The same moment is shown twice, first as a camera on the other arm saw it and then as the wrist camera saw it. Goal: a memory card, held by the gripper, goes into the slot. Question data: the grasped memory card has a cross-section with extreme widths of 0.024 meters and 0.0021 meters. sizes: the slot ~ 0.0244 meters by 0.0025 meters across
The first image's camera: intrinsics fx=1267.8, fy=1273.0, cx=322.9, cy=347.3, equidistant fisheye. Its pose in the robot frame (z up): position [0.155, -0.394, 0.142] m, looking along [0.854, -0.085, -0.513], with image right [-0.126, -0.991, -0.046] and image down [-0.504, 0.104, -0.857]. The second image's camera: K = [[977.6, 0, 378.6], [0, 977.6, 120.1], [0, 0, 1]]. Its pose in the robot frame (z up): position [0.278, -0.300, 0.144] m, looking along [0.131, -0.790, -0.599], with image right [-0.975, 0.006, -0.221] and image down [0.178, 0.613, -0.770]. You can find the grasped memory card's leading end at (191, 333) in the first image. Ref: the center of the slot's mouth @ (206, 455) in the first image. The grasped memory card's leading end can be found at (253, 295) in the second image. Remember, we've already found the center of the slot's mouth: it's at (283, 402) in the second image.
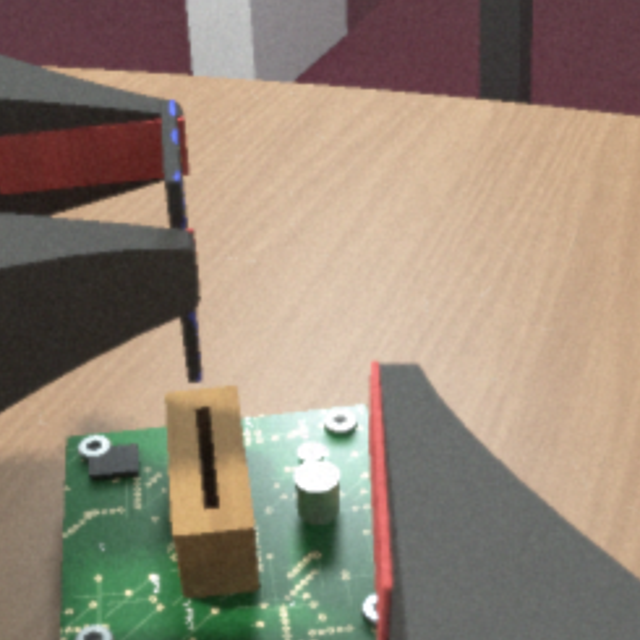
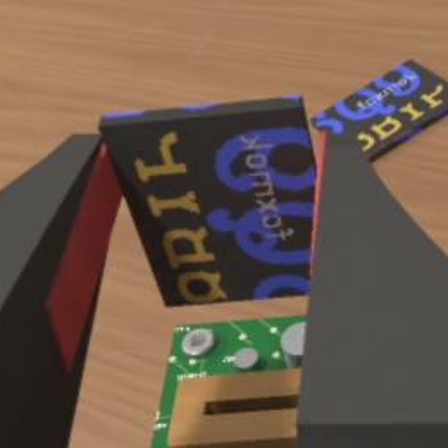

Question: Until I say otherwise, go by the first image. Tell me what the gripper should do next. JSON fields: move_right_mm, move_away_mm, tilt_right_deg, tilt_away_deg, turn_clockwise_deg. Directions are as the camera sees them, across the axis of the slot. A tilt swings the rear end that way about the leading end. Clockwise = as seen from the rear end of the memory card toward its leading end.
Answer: {"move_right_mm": 0.1, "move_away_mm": 0.2, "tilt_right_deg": 0, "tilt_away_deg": 0, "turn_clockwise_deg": 0}
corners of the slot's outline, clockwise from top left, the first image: (194, 407), (209, 406), (219, 508), (203, 509)
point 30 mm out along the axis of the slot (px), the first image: (188, 298)
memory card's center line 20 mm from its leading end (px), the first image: (178, 215)
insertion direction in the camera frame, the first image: [0.03, 0.80, 0.60]
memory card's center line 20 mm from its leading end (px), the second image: (221, 186)
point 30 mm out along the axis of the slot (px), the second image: (243, 264)
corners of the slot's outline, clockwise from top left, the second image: (205, 401), (363, 389), (363, 403), (203, 415)
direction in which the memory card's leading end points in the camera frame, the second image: [0.12, 0.78, 0.61]
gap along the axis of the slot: 24.1 mm
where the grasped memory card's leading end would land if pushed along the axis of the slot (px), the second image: (284, 402)
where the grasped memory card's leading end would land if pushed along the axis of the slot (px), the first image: (206, 456)
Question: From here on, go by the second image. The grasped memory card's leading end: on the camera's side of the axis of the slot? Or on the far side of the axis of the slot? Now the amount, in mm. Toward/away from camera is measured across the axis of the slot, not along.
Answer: 0.1 mm to the camera's side
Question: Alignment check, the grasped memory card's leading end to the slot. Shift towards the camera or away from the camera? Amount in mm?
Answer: 0.1 mm away
